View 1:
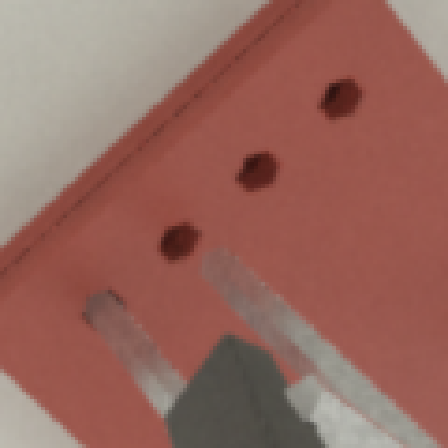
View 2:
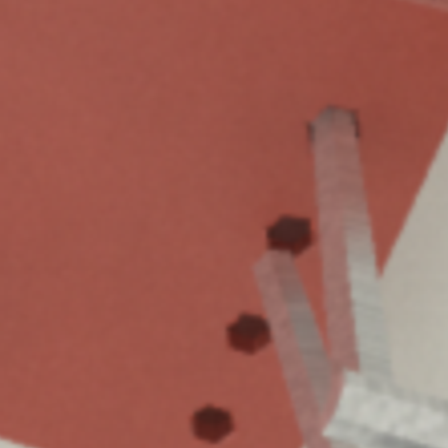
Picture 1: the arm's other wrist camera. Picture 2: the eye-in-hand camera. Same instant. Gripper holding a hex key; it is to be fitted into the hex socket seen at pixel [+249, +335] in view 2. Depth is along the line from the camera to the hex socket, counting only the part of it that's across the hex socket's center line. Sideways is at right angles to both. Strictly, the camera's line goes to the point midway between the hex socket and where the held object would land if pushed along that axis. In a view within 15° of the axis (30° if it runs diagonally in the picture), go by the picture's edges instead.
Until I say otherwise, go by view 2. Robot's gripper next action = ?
Tilt the hex key's tail end 7 deg to the left and 2 deg toward the viewer, pivoting on its tip. Turn it 9 deg clockwise, as seen from its tail end. Move the hex key 2.8 mm to the left and 11.6 mm away from the viewer. Then guide it straight in.
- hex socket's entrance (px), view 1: (259, 172)
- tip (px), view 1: (217, 264)
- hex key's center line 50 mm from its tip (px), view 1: (385, 428)
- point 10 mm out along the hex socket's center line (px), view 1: (294, 200)
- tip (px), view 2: (274, 268)
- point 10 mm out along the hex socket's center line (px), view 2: (248, 368)
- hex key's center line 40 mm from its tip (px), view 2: (328, 432)
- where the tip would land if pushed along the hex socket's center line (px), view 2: (274, 245)
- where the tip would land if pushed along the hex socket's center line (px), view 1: (194, 241)
